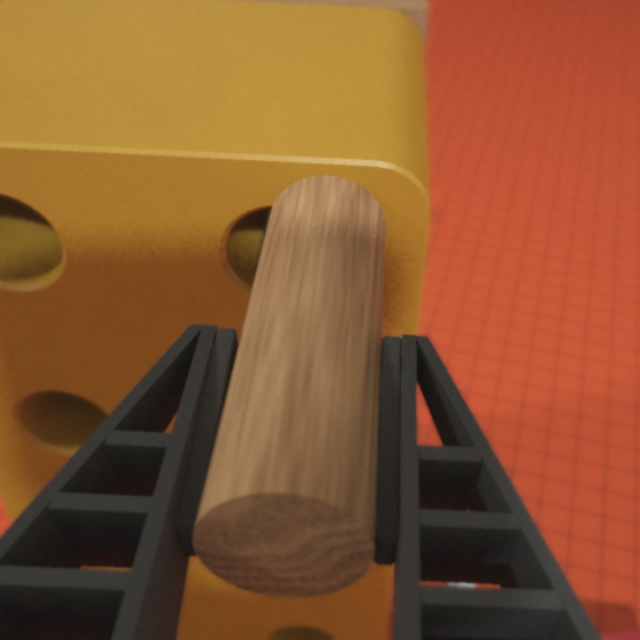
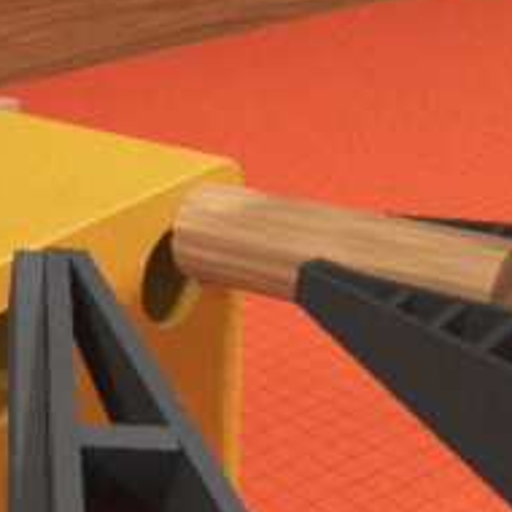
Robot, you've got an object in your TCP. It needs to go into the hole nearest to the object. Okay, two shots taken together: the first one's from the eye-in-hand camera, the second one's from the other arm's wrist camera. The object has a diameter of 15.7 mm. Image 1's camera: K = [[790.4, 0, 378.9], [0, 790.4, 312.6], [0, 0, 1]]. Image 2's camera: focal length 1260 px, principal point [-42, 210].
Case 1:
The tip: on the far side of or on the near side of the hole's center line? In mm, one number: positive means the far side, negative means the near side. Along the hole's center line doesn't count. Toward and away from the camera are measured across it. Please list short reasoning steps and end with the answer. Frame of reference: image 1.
Image 1: tip at [327, 226], hole at [282, 257]
Image 2: tip at [200, 229], hole at [174, 276]
Let g be the gap along the axis, d the offset away from image 1's camera, and s the offset to the right in image 1
s ≈ 5.5 mm
In image 1 it looks -5.3 mm out along the axis: 0.63 g + 0.78 d - 0.03 s = -5.3
In image 2 it looks -8.5 mm across the axis (down is positive): 0.94 d - 0.35 s = -8.5
Solving: g = 0.5 mm, d = -7.0 mm
So: -7.0

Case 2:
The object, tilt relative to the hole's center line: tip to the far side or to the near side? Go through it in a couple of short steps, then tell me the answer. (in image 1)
Tip at [327, 226]
50 mm back along its center line: [284, 546]
If it were straight, that would be at [285, 558]
The difference has a component of 11.9 px to the near side
At about 6.12 px/mm, that's 11.9 / 6.12 = 1.9 mm
Its tail end leans asin(1.9 / 50) = 2° that way, so its tip points to the far side
So: far side
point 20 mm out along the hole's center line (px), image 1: [262, 358]
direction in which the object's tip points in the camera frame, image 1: [0.03, -0.64, 0.77]
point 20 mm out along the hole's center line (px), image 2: [284, 309]
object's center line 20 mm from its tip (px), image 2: [311, 254]
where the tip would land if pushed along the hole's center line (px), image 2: [198, 228]
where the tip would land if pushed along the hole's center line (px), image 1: [327, 224]
